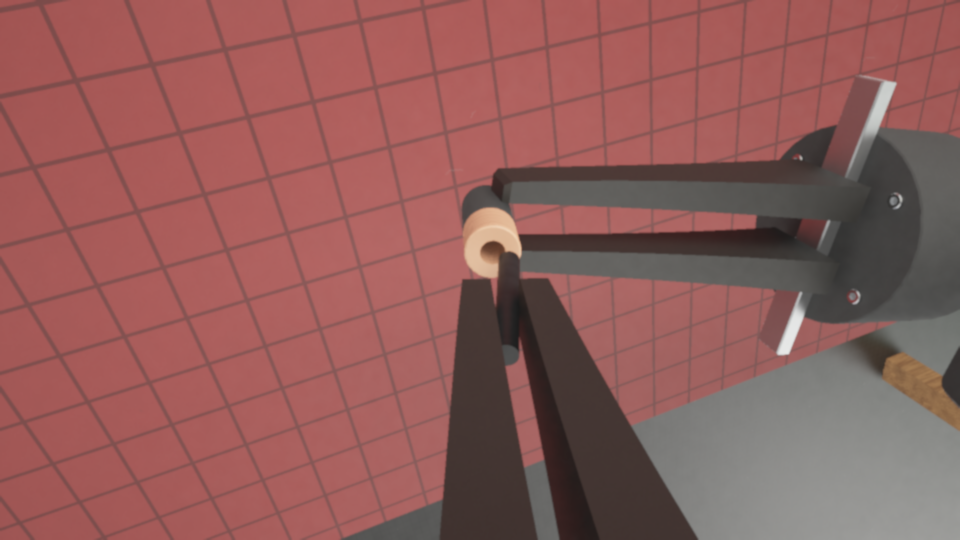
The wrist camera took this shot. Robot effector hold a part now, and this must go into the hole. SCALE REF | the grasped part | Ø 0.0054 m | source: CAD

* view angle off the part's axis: 31 degrees
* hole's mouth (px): [492, 252]

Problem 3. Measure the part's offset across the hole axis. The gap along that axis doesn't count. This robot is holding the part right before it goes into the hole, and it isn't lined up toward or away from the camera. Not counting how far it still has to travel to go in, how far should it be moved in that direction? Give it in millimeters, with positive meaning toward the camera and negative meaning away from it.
+1.3 mm

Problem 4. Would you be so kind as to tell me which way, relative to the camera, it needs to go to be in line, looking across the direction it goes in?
Toward the camera
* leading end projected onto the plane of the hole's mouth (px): [507, 254]
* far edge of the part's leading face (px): [510, 269]
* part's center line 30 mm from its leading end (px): [506, 333]

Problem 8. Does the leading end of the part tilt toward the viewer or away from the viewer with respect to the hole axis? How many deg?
toward, 6 degrees
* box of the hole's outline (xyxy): [479, 240, 505, 264]
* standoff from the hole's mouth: 3.8 mm
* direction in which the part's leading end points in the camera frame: [0.06, -0.53, 0.85]
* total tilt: 9 degrees
